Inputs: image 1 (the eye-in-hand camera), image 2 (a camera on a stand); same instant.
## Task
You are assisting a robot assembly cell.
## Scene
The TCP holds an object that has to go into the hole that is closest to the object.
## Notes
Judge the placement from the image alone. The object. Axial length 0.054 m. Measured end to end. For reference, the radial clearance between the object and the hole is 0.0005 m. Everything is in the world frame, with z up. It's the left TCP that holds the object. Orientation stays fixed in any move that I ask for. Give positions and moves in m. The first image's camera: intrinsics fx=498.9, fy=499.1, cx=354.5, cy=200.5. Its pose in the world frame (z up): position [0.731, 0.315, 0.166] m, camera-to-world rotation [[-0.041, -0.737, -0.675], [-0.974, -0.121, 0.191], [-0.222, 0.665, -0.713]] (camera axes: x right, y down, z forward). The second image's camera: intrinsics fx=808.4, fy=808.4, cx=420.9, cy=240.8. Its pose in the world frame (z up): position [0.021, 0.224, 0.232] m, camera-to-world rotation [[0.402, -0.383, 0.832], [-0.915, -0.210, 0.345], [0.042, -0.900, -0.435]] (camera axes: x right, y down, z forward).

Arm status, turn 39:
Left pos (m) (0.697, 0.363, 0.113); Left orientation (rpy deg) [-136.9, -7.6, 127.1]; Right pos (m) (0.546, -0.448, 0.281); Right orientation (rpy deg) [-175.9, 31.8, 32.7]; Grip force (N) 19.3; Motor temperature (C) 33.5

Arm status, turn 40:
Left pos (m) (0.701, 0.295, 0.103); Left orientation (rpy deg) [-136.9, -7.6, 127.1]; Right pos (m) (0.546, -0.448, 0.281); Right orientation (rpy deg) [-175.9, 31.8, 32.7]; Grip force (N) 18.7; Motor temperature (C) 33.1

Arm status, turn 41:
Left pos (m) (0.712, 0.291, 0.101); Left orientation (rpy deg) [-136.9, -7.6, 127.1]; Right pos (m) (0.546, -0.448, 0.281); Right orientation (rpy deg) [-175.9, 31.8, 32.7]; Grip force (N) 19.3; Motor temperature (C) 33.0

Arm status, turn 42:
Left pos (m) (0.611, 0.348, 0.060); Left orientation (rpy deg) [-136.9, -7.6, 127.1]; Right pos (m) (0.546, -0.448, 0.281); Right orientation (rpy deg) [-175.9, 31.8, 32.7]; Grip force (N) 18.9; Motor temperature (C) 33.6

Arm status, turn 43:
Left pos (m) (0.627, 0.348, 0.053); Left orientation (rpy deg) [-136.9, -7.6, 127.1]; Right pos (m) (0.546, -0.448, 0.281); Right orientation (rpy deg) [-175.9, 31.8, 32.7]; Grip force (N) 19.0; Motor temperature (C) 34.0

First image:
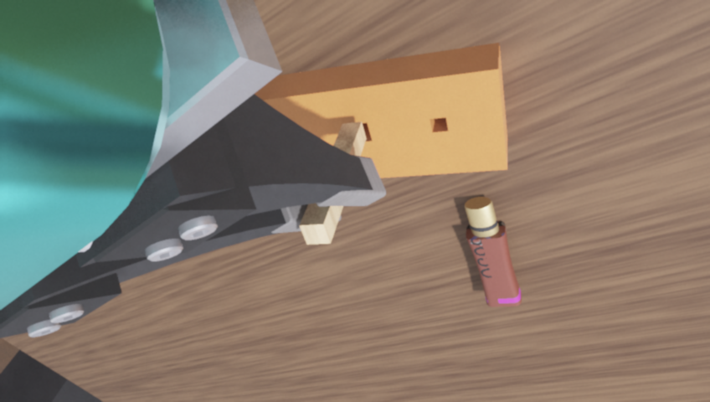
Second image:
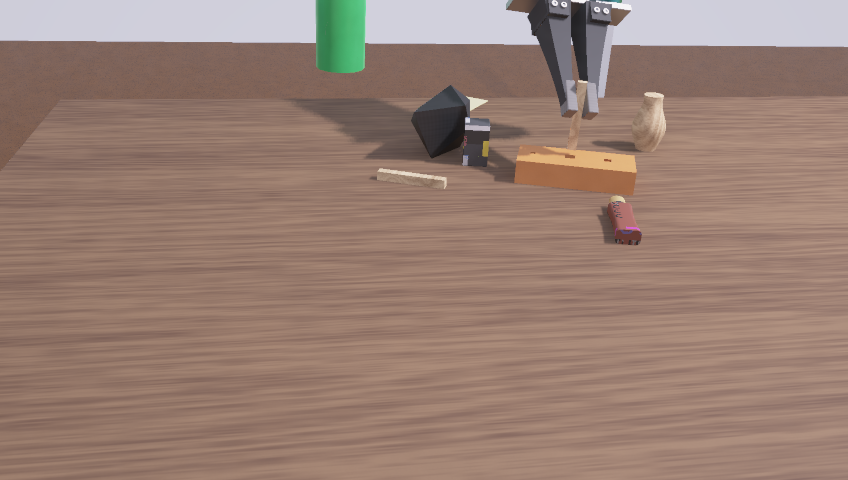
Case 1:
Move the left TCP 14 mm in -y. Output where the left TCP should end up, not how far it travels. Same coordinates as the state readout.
(0.627, 0.334, 0.053)
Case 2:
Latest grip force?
19.0 N
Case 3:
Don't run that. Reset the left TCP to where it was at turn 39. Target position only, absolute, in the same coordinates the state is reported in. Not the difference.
(0.697, 0.363, 0.113)
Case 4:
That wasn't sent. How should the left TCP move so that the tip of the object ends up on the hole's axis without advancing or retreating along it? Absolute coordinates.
(0.623, 0.348, 0.053)
